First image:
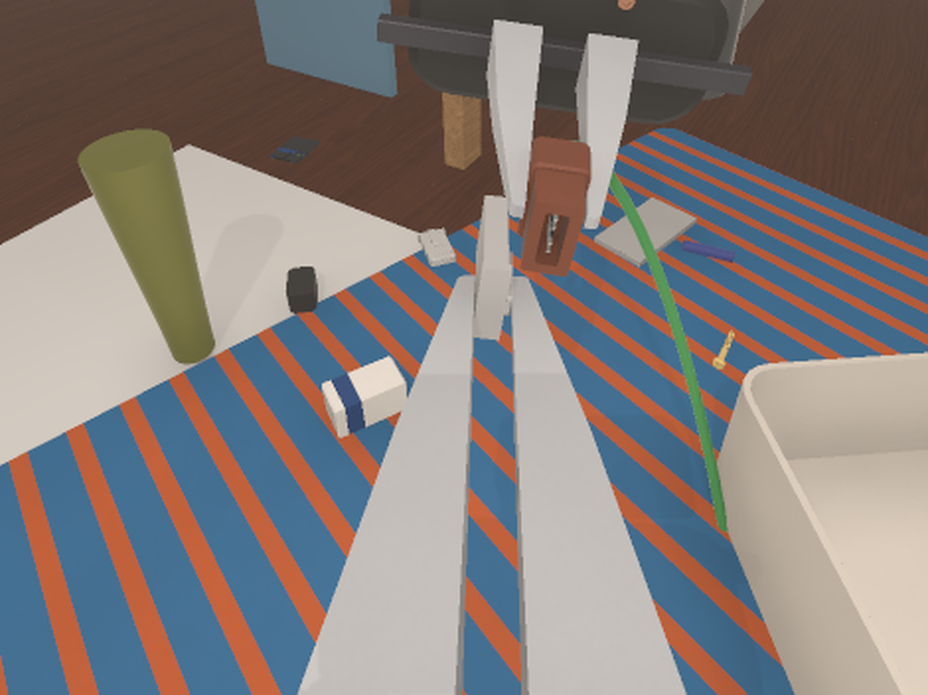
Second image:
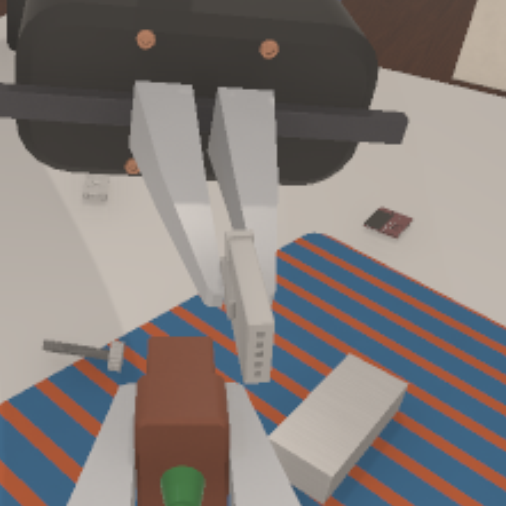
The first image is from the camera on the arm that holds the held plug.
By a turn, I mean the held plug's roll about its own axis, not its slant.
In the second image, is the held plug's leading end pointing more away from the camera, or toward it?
toward

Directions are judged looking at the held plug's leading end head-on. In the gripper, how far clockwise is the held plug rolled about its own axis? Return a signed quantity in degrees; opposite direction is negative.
-8

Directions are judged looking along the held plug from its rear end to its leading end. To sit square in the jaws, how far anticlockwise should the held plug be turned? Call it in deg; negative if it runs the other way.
8

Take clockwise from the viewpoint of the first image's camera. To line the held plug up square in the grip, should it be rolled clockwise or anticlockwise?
anticlockwise
